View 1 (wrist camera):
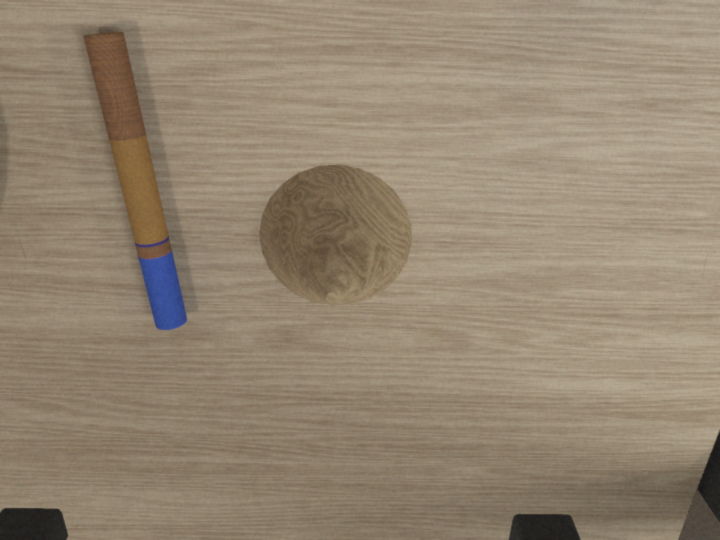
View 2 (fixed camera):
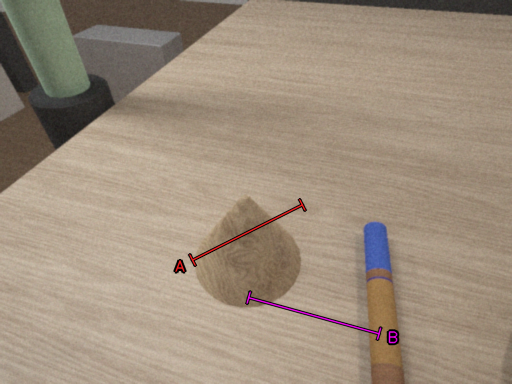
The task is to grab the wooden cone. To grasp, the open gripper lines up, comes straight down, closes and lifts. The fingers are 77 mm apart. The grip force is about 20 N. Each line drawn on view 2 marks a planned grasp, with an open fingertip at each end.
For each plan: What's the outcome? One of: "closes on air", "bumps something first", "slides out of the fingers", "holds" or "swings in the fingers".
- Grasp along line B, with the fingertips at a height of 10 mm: bumps something first
